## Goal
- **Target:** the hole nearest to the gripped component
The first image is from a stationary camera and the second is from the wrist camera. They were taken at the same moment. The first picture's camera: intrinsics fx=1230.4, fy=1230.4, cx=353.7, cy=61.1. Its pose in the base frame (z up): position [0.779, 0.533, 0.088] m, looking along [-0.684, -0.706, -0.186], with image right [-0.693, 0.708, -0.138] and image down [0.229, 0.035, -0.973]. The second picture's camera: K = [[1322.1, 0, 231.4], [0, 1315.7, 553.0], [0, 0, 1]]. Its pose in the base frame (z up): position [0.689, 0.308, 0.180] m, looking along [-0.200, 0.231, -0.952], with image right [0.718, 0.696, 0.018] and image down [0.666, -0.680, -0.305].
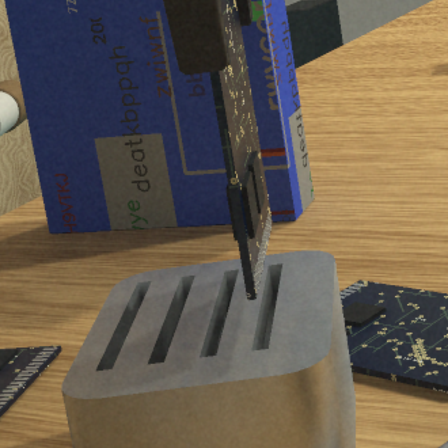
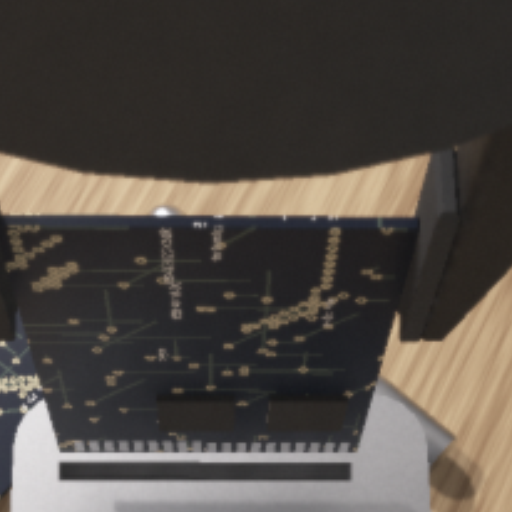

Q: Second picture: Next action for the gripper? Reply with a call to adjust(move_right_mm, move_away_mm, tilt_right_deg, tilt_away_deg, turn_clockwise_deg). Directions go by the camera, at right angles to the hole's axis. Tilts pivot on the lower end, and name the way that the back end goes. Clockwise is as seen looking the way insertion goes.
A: adjust(-0.4, 0.0, 0, 0, 0)
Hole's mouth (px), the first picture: [268, 303]
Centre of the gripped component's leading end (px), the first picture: [261, 259]
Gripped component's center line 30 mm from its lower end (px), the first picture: [236, 106]
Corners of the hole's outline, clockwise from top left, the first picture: [268, 265], [282, 263], [268, 348], [251, 351]
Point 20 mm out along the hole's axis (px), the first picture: [252, 203]
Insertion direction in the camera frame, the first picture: [0.14, 0.97, 0.19]
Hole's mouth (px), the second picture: [205, 471]
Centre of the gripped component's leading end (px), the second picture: [208, 447]
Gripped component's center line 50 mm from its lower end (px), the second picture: [208, 262]
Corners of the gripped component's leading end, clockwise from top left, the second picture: [61, 441], [355, 442], [355, 453], [60, 452]
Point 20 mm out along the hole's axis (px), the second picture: [205, 415]
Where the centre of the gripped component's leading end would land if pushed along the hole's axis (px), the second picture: [208, 471]
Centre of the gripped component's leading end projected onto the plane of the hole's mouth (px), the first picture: [268, 304]
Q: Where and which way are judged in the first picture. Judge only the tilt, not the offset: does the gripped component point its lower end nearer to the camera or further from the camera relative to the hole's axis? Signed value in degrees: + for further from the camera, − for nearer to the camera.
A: -0.1
